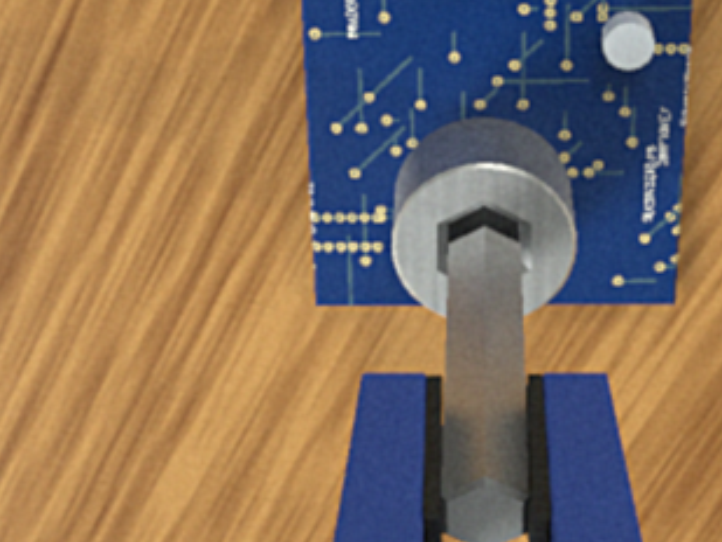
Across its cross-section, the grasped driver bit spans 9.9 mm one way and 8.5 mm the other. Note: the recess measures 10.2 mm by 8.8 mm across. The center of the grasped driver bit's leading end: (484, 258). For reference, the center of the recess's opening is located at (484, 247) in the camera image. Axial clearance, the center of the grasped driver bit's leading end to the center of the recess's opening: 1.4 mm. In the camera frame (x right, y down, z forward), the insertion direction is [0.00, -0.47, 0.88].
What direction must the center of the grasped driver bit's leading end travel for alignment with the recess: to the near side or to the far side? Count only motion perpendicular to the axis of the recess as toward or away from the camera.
near side
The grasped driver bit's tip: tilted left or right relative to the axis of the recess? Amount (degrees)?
1° right
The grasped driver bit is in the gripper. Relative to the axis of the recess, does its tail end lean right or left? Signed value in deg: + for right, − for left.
-1
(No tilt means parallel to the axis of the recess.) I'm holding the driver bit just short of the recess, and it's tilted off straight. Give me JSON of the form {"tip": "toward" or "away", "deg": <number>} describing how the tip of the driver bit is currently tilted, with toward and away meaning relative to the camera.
{"tip": "toward", "deg": 5}
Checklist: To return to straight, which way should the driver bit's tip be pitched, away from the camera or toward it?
The tip should be pitched 5° away from the camera.
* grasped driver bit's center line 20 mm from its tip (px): (484, 361)
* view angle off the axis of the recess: 29°
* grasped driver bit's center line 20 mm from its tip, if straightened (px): (486, 349)
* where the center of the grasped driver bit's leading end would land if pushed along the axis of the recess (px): (484, 253)
